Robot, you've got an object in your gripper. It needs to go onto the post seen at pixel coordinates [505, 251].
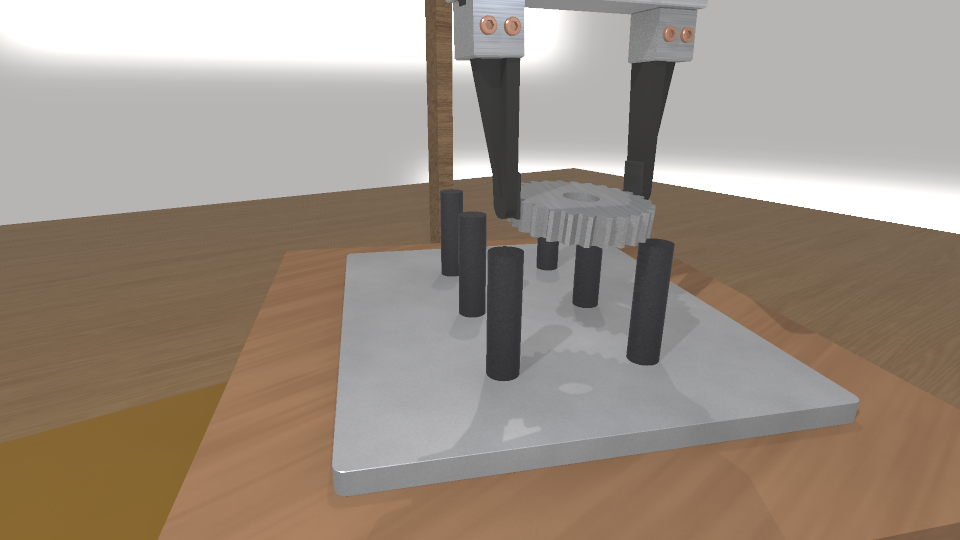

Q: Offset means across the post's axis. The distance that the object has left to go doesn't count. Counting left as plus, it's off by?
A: -24.4 mm
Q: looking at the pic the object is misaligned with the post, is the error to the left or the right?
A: to the right
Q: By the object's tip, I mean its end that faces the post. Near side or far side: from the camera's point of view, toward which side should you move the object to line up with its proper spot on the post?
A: Near side
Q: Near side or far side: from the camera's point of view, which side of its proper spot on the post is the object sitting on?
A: Far side
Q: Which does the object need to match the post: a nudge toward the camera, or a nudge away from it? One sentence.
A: It needs a nudge toward the camera.
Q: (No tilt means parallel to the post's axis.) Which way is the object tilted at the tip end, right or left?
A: Left
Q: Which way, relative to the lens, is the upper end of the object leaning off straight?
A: Toward the lens
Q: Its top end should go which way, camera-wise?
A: Away from the camera.
